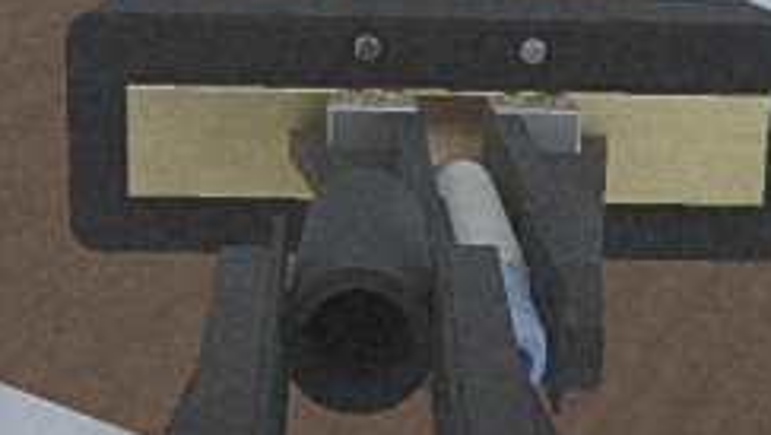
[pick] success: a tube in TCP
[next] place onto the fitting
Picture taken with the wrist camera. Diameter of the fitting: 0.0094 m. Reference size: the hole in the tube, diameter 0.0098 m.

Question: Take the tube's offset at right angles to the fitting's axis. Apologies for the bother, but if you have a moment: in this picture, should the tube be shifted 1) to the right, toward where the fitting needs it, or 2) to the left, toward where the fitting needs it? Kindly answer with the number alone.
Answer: 1
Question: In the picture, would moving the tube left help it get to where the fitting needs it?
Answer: No
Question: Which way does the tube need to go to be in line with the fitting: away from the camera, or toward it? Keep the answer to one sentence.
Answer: It needs to go away from the camera.
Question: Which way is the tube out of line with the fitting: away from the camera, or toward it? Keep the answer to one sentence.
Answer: It is out of line toward the camera.
